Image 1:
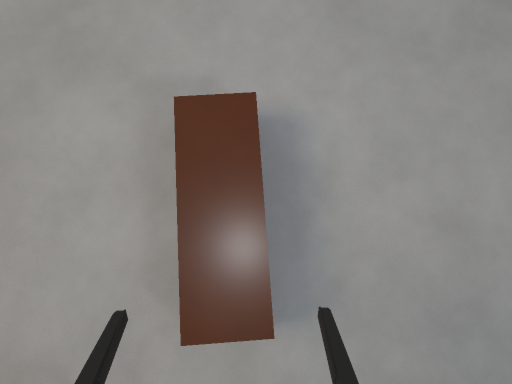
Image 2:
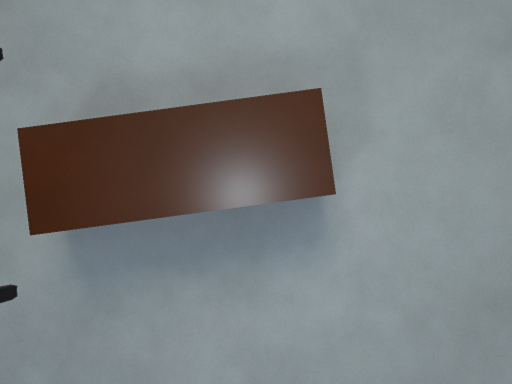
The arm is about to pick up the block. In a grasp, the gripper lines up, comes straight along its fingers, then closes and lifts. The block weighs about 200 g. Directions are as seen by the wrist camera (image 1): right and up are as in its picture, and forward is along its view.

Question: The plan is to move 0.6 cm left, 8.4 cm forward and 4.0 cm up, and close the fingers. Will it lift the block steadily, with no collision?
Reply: Yes.
